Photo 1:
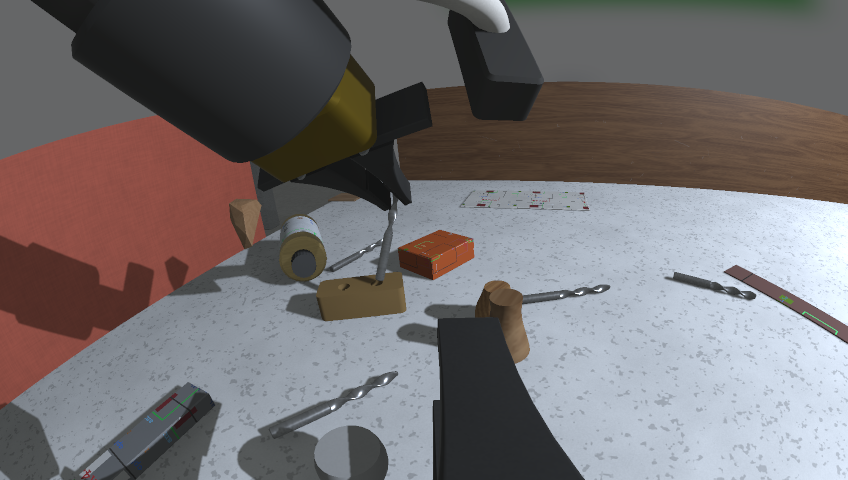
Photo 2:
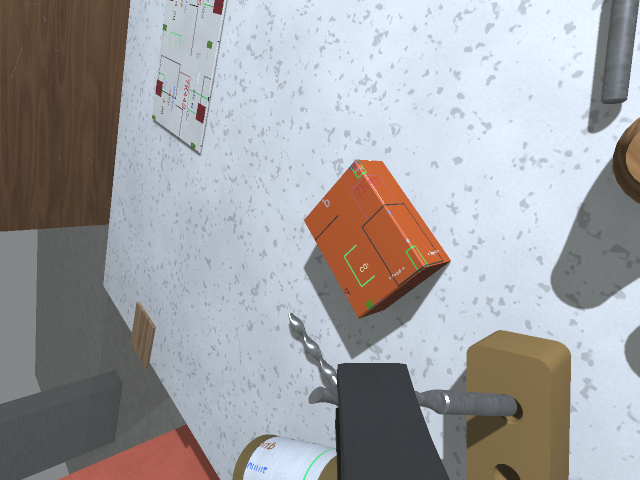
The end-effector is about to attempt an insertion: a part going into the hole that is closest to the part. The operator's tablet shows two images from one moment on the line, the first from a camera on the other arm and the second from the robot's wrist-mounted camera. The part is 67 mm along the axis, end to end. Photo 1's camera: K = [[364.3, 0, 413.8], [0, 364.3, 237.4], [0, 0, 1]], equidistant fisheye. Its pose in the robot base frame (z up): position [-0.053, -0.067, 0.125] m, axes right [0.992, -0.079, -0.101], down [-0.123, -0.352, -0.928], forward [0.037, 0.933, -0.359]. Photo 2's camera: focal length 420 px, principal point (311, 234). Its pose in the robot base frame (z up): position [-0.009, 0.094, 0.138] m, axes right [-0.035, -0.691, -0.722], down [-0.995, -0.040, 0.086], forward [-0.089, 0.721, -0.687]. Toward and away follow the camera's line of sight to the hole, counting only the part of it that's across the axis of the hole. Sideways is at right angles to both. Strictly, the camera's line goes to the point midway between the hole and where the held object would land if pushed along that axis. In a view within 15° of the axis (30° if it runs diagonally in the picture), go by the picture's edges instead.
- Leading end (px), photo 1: (379, 279)
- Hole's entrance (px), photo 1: (376, 282)
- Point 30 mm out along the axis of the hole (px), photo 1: (369, 239)
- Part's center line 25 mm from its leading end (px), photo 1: (387, 241)
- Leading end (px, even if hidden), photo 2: (508, 405)
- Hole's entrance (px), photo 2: (507, 408)
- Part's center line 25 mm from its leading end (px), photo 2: (452, 402)
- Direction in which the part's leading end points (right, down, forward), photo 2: [0.81, 0.25, 0.53]
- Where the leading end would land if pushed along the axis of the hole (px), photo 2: (511, 402)
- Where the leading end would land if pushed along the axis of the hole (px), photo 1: (379, 283)
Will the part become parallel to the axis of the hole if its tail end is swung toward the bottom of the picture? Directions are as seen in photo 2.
Yes
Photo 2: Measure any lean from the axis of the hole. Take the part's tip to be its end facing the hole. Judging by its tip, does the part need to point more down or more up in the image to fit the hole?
up
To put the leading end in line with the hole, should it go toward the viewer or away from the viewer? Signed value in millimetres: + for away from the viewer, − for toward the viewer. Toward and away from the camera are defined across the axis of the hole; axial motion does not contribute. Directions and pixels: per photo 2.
2.6
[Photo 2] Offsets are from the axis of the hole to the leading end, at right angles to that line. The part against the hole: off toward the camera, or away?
toward the camera
